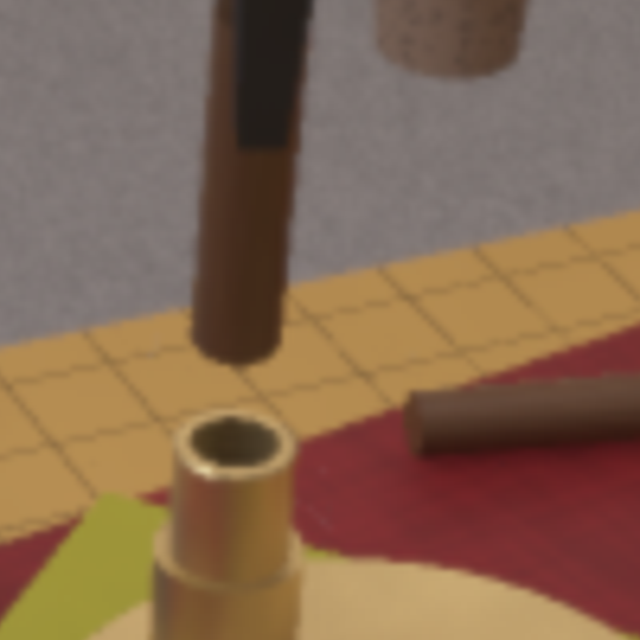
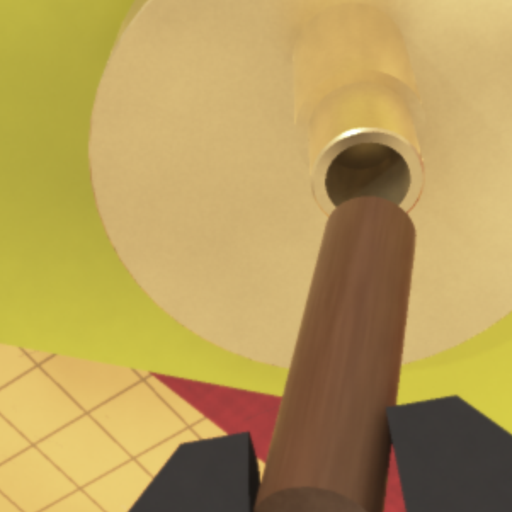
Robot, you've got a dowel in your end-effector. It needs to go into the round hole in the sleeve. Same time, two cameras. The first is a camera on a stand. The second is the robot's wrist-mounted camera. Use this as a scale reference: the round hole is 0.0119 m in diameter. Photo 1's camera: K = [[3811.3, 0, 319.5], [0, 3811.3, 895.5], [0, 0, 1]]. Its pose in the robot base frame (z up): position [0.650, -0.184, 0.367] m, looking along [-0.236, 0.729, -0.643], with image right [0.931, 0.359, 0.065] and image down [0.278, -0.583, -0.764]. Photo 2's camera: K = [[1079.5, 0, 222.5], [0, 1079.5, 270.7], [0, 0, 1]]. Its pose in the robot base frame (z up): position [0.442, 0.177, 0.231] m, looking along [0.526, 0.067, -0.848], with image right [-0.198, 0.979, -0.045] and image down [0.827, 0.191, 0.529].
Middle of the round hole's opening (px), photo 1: (235, 442)
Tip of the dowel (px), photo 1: (235, 335)
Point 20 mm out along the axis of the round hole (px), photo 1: (243, 308)
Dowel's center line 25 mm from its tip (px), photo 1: (248, 179)
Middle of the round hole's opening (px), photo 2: (367, 181)
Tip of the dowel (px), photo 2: (370, 236)
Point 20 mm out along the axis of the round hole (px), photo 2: (378, 254)
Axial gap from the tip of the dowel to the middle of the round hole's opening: 16 mm
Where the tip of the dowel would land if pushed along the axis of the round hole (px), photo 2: (361, 177)
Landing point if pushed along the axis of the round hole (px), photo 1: (229, 445)
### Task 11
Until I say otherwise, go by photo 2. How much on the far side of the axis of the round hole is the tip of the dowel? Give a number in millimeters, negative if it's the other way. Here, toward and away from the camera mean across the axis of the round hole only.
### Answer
-1
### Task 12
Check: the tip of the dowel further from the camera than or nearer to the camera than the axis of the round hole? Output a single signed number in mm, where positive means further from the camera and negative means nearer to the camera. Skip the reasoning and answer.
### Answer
-1
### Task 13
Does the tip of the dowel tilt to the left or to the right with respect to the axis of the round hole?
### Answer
Right
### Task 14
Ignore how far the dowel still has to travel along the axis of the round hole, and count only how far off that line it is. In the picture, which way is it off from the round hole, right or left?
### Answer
left
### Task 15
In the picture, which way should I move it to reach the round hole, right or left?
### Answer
right
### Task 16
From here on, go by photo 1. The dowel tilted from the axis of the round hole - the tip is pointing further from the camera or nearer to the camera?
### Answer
Further
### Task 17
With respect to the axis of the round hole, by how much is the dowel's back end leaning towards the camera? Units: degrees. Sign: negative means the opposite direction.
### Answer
10
